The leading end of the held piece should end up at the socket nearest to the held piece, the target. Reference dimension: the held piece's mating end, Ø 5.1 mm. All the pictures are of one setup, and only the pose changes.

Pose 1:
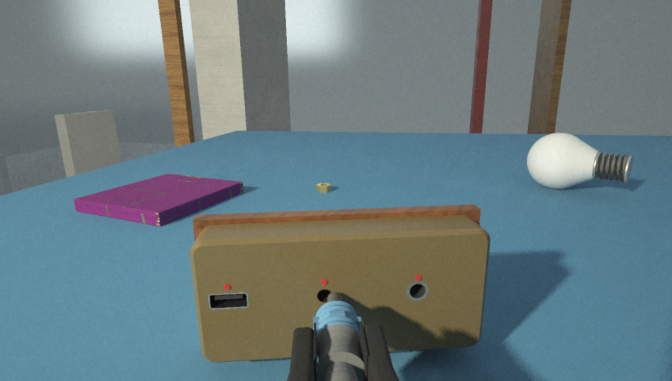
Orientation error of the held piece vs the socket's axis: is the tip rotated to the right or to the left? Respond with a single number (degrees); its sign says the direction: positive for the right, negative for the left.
1.9
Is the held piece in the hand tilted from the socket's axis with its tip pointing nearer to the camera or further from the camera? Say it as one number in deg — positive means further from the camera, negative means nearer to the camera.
0.2
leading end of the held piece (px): (334,298)

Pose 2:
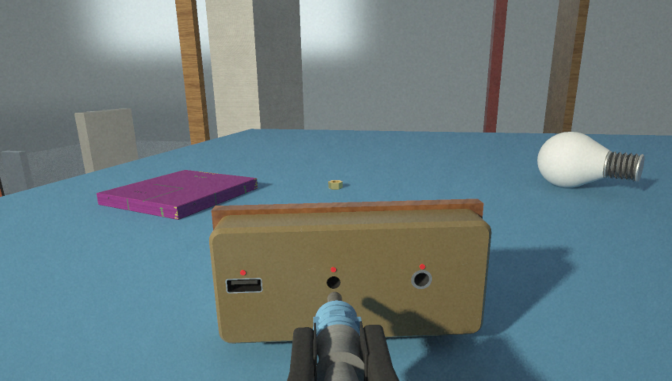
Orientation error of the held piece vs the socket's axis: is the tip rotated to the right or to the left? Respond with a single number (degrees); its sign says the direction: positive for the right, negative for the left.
-0.1
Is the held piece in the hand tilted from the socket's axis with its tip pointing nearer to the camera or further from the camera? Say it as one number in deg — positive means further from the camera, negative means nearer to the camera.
0.0
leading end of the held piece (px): (334,297)

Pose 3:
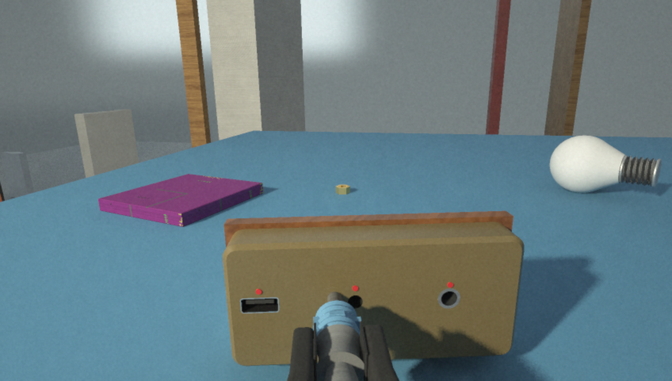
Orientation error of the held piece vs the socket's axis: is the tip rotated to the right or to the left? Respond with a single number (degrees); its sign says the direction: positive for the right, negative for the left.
0.0
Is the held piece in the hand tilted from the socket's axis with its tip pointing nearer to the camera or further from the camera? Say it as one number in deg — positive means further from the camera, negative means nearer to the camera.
-0.1
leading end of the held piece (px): (334,297)

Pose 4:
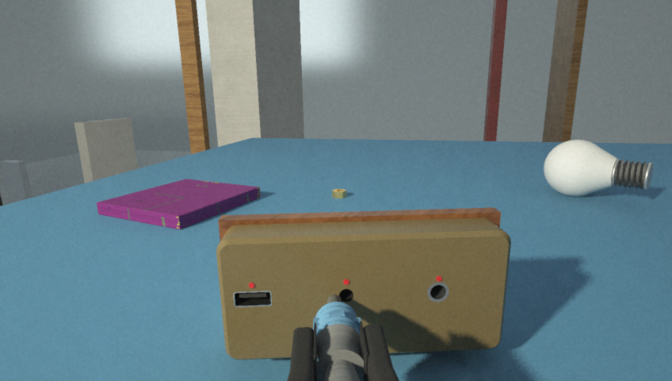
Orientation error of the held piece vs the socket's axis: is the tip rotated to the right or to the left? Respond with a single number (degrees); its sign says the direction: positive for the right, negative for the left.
-0.3
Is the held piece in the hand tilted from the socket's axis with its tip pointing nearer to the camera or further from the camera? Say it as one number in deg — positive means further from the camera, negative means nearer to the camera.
1.2
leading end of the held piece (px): (334,300)

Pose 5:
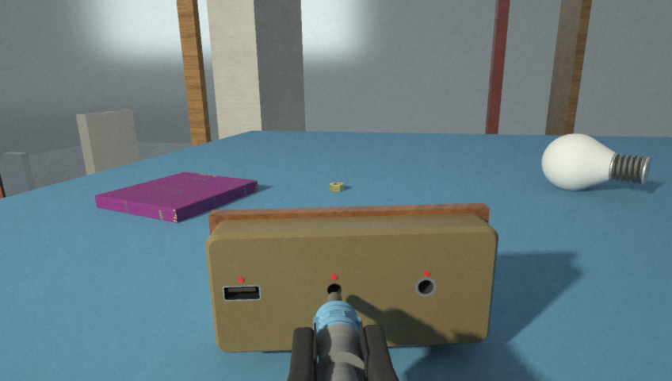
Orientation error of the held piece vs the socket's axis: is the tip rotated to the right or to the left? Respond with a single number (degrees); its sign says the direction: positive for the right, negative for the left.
-0.2
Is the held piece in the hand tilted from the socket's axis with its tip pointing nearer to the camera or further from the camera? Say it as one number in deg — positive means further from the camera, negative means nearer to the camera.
0.0
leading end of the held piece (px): (334,298)
